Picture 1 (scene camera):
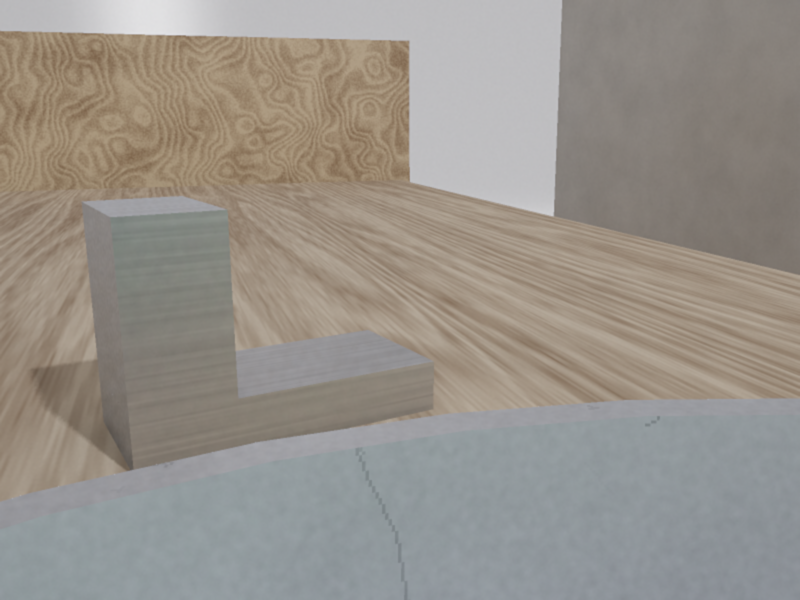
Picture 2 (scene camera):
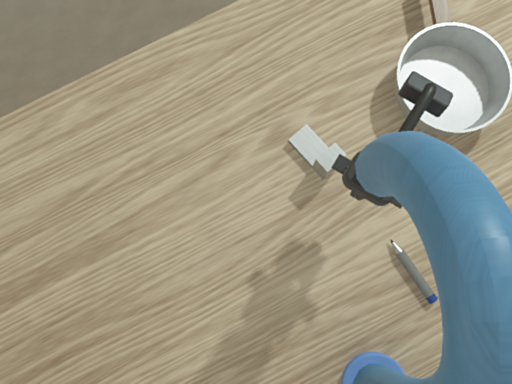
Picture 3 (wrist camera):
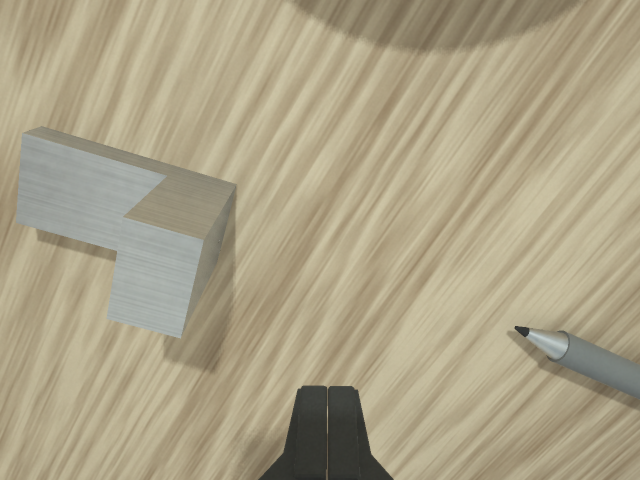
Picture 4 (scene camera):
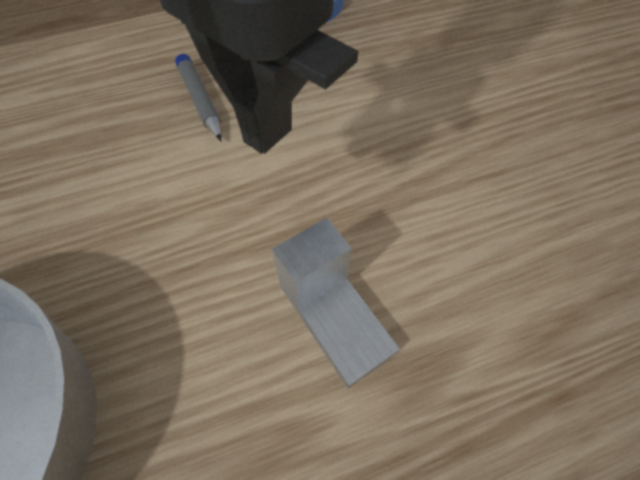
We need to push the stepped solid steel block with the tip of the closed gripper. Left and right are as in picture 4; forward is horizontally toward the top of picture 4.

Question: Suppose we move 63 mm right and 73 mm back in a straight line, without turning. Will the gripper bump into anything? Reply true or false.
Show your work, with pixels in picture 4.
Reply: Path of the gripper's tip: (267, 134) to (392, 250)
Height above the table: 86 mm to 86 mm
Nothing is in the way.
Answer: false
